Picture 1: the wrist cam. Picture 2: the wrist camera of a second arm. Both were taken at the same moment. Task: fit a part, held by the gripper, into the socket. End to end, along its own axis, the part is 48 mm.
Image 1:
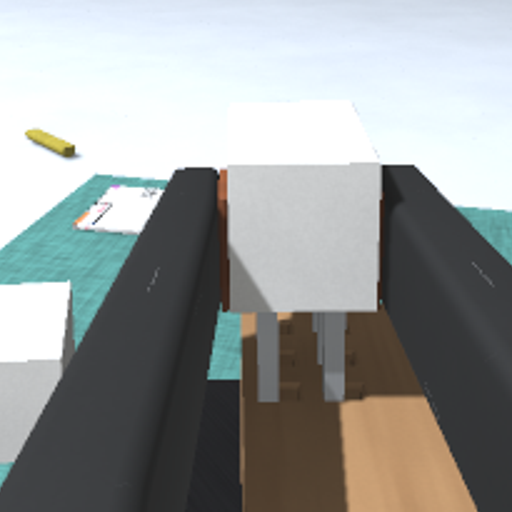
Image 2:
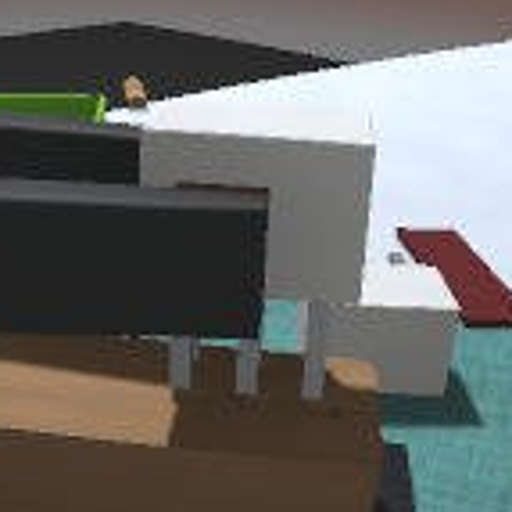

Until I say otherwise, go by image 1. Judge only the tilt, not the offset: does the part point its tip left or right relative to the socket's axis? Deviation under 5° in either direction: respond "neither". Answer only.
neither
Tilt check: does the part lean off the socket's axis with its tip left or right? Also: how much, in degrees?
right, 1°
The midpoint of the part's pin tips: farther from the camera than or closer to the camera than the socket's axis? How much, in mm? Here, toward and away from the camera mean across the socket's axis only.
closer, 2.2 mm
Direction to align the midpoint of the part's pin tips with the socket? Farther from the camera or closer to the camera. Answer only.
farther
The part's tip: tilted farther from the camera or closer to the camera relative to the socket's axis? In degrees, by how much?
farther, 1°
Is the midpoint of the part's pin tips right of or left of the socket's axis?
left
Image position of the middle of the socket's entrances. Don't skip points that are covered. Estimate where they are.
(312, 357)
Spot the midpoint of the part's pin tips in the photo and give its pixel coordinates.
(296, 359)
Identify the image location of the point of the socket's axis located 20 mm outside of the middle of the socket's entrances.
(314, 265)
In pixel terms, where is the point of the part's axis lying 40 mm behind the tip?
(296, 170)
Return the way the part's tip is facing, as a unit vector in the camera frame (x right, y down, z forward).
[0.02, 0.96, 0.28]
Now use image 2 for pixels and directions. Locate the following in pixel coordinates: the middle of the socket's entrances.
(257, 385)
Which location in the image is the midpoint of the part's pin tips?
(249, 373)
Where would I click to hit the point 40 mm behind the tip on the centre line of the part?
(260, 165)
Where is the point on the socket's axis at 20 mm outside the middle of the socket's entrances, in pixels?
(265, 287)
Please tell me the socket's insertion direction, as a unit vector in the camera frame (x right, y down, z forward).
[-0.09, 0.90, 0.42]
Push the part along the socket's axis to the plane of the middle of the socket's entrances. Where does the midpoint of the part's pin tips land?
(249, 375)
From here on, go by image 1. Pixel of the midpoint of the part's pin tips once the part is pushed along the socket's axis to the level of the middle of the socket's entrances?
(296, 362)
